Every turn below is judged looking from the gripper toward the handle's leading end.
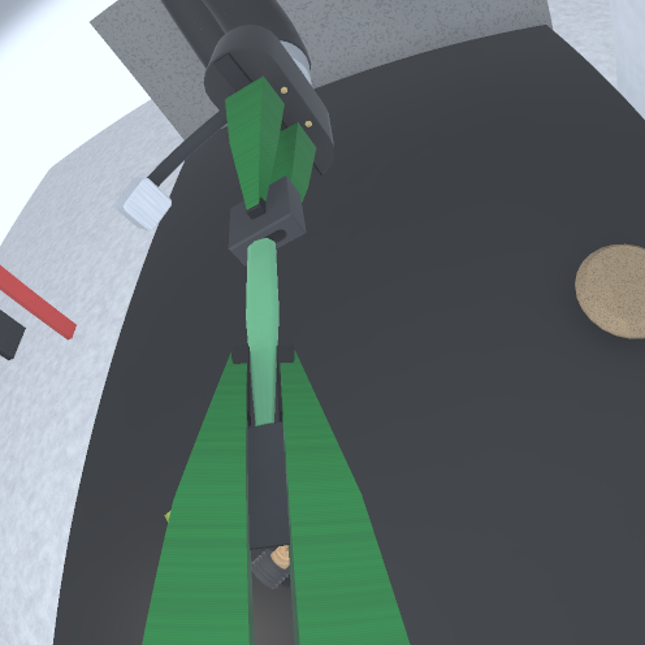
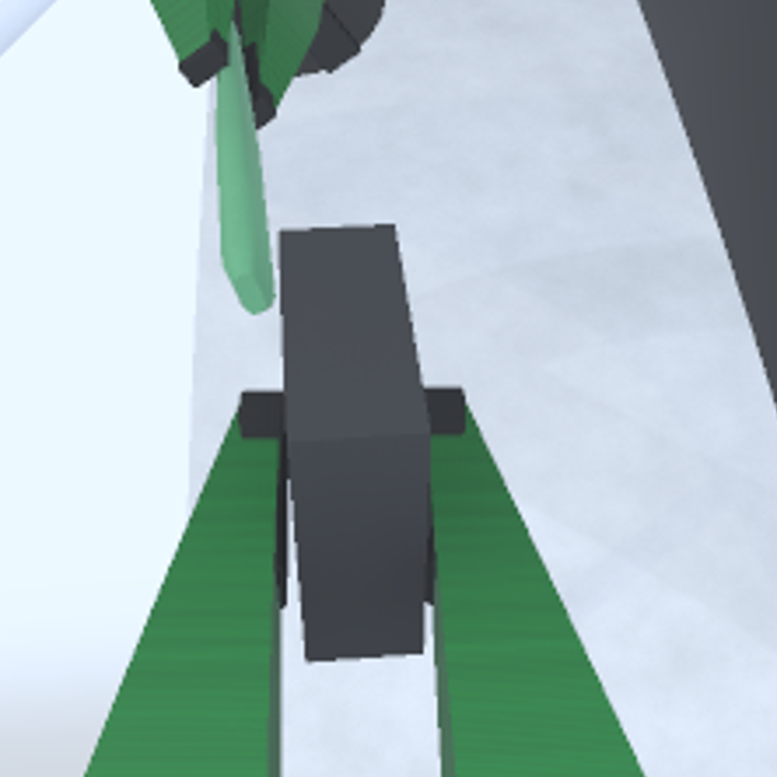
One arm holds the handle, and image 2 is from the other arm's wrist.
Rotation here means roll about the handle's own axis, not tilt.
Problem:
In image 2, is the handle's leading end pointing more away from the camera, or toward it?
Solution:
Toward
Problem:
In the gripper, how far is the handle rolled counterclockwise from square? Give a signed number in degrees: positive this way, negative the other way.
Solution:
17
